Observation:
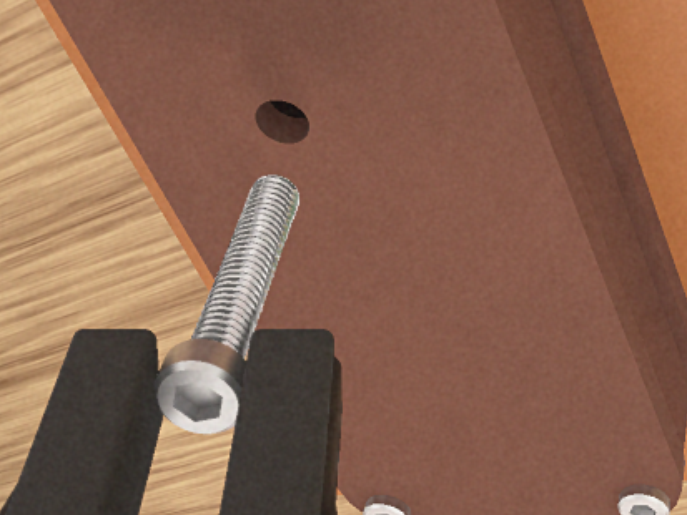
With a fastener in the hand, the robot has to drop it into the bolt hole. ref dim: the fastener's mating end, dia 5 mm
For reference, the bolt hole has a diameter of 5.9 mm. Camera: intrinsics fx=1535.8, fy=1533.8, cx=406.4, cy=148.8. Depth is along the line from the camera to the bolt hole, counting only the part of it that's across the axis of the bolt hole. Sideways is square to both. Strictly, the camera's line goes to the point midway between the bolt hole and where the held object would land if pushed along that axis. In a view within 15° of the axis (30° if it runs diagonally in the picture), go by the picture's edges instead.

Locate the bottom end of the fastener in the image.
(275, 194)

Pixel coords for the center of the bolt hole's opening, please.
(282, 122)

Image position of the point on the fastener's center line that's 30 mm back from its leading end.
(202, 390)

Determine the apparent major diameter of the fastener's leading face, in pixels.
49 px

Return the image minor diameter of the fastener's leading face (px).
40 px

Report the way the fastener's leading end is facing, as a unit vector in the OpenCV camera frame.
[0.13, -0.51, 0.85]

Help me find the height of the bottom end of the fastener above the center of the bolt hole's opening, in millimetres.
11 mm

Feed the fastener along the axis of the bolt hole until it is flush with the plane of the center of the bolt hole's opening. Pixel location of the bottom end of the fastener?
(306, 123)

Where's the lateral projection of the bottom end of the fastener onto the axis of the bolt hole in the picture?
(250, 192)

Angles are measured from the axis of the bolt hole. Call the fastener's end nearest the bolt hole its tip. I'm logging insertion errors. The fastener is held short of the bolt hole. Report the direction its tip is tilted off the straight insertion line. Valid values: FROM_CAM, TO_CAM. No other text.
FROM_CAM

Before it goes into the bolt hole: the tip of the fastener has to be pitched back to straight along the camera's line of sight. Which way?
Toward the lens

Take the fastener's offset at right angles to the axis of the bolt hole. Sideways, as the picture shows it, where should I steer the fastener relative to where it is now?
Further left

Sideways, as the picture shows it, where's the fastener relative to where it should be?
Too far right

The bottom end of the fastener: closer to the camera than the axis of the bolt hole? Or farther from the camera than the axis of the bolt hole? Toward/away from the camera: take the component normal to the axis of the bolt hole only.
Closer

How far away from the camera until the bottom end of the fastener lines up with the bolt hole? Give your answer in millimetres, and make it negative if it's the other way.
1

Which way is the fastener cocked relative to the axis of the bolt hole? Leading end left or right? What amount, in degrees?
Left, 1°
